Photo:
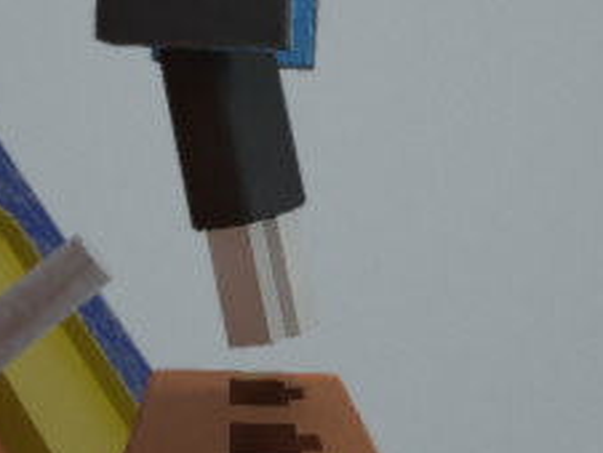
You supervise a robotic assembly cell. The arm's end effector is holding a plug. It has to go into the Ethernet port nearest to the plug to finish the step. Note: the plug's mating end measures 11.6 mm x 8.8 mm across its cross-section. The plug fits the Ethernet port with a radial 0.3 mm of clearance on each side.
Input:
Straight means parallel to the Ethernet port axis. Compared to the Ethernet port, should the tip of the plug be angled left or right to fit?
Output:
Left.
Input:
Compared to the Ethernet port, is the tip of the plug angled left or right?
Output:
Right.
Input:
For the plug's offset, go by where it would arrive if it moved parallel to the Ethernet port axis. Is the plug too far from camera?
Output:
Yes
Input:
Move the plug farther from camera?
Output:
No
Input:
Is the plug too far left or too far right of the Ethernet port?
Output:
right
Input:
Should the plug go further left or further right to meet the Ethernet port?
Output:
left
